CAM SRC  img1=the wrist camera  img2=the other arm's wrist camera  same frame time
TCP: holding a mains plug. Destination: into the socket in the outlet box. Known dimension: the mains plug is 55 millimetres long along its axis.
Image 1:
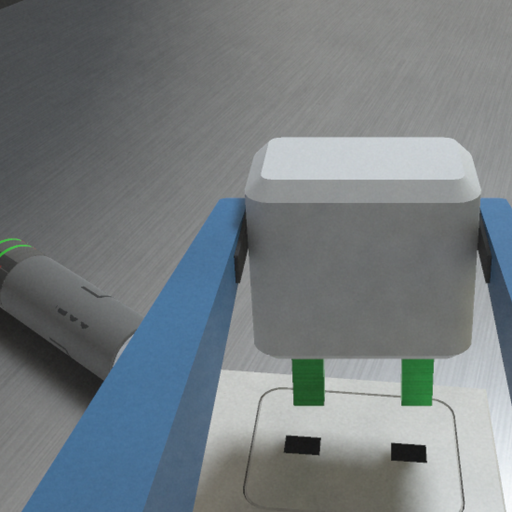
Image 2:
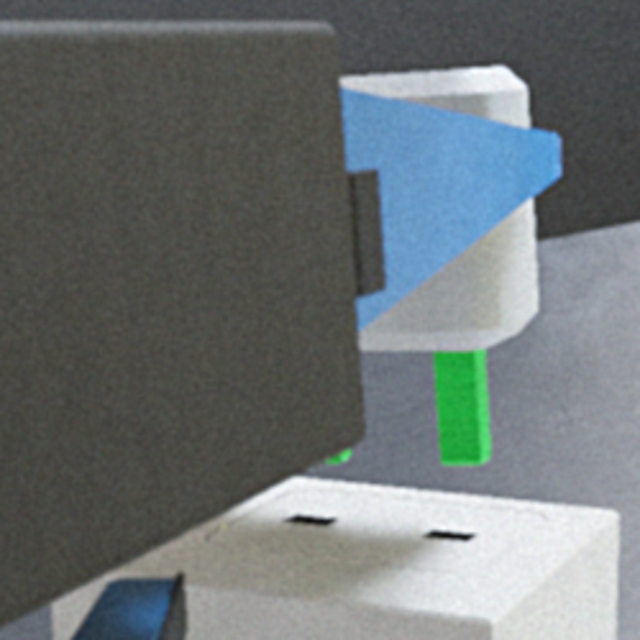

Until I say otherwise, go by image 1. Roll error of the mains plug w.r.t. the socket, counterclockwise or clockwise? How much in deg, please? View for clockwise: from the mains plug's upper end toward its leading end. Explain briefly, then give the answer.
Across its leading end, its midline runs from [294, 401] to [431, 401]
Matched to the socket, that would run from [294, 400] to [431, 402]
So it's rolled about 1° counterclockwise
So: 1° counterclockwise
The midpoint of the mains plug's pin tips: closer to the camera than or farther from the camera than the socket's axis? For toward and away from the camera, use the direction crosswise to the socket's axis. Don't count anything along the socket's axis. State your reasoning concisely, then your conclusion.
Image 1: leading end at [362, 401], socket at [355, 448]
Image 2: leading end at [395, 461], socket at [379, 527]
Let g be the gap along the axis, d the offset away from image 1's camera, and s the offset to the right in image 1
s ≈ 0.5 mm
In image 1 it looks 9.4 mm out along the axis: 0.72 g + 0.69 d = 9.4
In image 2 it looks 9.6 mm out along the axis: 0.96 g + 0.24 d - 0.12 s = 9.6
Solving: g = 9.0 mm, d = 4.2 mm
So: farther
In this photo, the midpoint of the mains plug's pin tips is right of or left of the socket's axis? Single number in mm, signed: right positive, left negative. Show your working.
Leading end at [362, 401], socket at [355, 448]
Gap along the axis ≈ 9.0 mm
Pushed straight in, it lands at [359, 434]
Its miss has a component of 2.4 px right
Scale that way ≈ 4.8 px/mm
Offset = 2.4 / 4.8 = 0.5 mm
So: 0.5
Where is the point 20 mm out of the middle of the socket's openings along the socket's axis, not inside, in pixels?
[363, 371]
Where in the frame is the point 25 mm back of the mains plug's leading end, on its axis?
[362, 299]
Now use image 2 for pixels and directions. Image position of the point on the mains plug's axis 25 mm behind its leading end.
[383, 291]
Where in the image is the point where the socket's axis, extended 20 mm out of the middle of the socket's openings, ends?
[379, 393]
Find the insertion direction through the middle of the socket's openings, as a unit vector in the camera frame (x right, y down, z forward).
[-0.01, 0.97, 0.25]
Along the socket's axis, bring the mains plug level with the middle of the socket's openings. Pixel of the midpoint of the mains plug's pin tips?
[395, 521]
